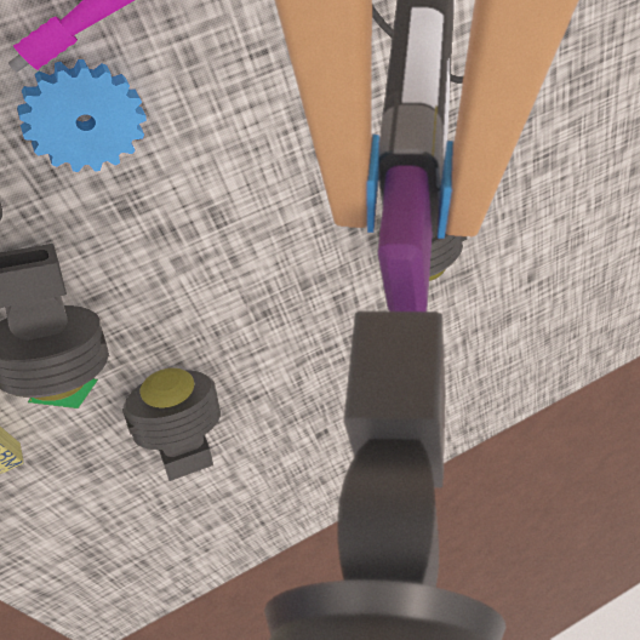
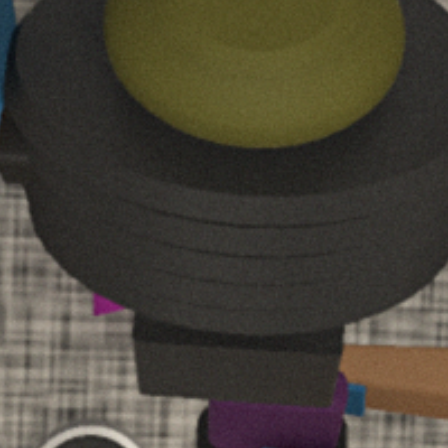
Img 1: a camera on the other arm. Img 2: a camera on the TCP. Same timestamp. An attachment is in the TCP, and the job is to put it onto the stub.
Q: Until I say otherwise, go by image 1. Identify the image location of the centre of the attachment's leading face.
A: (403, 354)
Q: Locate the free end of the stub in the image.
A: (402, 290)
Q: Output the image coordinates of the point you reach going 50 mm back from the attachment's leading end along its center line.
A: (387, 620)
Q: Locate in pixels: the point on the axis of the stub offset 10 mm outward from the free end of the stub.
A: (399, 333)
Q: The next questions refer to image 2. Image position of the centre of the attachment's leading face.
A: (238, 357)
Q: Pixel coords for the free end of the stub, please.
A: (279, 383)
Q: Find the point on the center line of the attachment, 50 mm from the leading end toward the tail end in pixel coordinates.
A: (246, 208)
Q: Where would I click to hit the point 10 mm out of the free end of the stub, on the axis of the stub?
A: (282, 359)
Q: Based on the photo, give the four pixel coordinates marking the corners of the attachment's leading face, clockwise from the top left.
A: (147, 307), (335, 320), (331, 408), (137, 395)
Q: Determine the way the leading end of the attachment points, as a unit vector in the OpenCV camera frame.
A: [-0.08, 0.46, 0.88]
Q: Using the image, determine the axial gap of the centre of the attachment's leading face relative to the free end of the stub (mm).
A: 10.5 mm
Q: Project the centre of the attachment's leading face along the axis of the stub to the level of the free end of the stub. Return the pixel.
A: (236, 382)
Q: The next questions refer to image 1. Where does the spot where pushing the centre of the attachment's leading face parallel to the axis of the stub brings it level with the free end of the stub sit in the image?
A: (407, 311)
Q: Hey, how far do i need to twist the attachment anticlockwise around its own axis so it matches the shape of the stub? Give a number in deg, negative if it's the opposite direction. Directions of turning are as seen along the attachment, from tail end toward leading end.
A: +1.0
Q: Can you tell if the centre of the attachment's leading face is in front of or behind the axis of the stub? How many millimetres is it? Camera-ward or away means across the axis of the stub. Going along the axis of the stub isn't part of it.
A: behind, 7.2 mm
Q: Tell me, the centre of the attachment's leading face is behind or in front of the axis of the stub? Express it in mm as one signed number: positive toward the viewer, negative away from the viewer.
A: -7.2
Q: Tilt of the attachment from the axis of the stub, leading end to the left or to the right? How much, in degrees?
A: left, 1.0°
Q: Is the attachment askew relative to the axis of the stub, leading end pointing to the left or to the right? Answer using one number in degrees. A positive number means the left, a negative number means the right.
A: +1.0
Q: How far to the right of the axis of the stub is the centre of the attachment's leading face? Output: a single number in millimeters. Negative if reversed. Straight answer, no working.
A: +1.2
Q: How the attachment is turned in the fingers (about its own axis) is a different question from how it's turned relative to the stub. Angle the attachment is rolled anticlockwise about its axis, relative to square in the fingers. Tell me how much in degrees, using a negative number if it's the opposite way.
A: -1.0
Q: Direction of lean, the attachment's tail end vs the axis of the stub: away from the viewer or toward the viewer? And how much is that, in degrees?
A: away, 0.1°
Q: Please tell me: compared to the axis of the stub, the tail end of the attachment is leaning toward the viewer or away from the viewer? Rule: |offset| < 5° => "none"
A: none
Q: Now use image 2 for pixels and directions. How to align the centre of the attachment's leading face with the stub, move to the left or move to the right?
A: right
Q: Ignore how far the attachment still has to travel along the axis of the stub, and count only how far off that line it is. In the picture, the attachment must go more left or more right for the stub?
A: More right
